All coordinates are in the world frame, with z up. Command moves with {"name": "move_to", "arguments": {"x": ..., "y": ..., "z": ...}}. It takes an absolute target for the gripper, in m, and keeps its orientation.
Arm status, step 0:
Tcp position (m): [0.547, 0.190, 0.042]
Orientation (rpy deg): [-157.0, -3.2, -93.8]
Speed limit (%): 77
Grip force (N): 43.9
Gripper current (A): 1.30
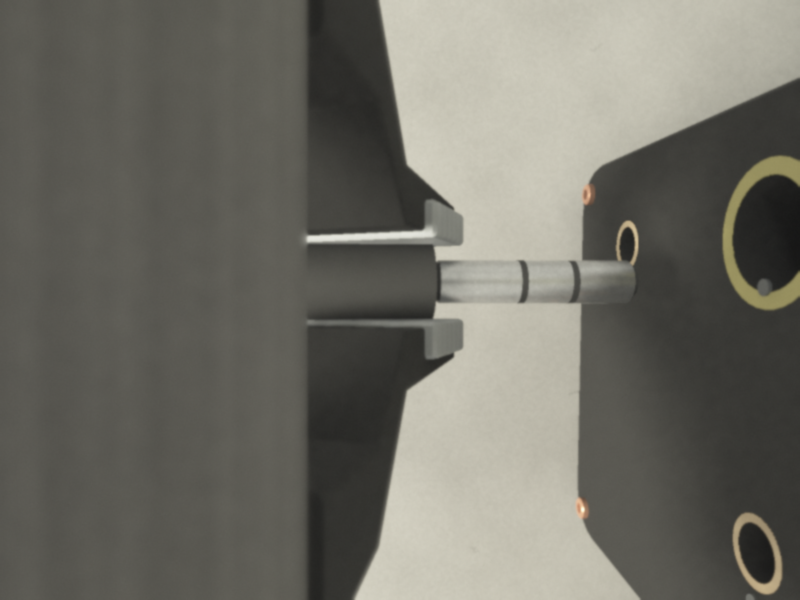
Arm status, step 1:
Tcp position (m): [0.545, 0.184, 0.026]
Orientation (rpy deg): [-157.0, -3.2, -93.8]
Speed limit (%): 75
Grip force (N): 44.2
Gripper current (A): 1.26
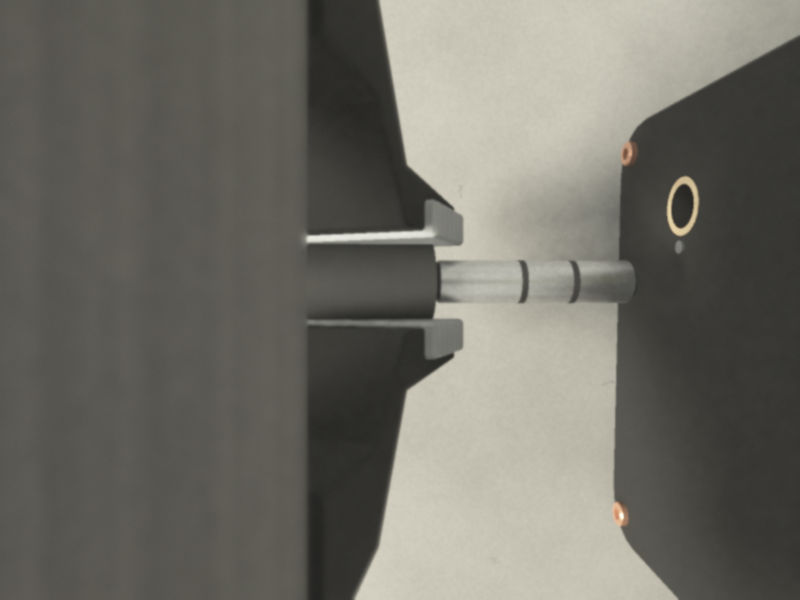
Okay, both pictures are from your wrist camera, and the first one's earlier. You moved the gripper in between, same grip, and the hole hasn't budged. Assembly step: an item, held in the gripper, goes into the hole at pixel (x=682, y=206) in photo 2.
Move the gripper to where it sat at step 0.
{"name": "move_to", "arguments": {"x": 0.547, "y": 0.190, "z": 0.042}}
